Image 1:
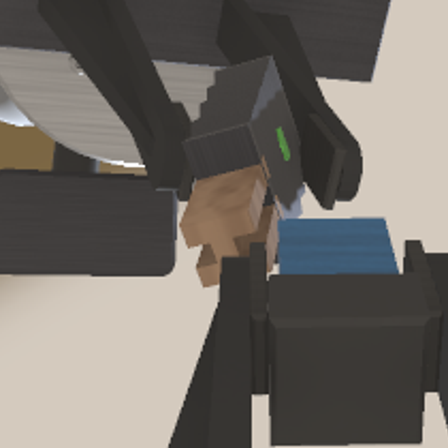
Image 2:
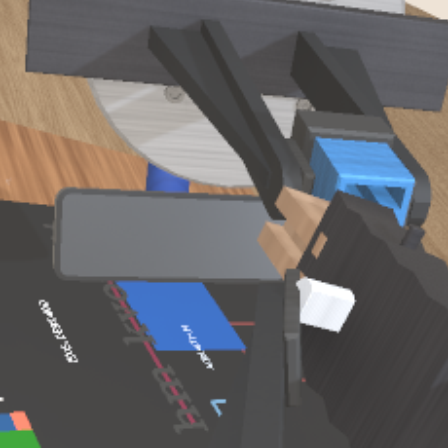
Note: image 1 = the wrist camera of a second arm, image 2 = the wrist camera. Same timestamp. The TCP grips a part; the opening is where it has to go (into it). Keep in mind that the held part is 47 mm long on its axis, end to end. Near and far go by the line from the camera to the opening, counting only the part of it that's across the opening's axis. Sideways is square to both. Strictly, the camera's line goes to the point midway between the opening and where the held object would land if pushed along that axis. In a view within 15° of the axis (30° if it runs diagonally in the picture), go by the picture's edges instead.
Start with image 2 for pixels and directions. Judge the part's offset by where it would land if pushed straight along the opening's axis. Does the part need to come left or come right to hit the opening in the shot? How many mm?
Right, 10.2 mm
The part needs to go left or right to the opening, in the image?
Right
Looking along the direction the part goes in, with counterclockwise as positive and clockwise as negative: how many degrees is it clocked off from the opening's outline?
-17°
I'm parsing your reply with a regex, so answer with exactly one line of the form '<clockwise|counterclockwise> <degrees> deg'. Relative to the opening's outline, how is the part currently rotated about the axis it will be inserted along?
clockwise 17 deg
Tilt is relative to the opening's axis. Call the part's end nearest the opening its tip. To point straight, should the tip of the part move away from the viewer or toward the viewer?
away
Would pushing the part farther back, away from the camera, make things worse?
No
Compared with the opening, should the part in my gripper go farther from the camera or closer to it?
It should go farther from the camera.
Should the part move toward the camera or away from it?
away
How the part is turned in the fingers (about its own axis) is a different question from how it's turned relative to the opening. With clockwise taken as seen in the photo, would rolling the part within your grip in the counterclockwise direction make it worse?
No
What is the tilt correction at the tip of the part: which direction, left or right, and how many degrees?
Right, 6°
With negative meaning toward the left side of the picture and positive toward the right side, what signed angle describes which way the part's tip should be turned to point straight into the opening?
+6°
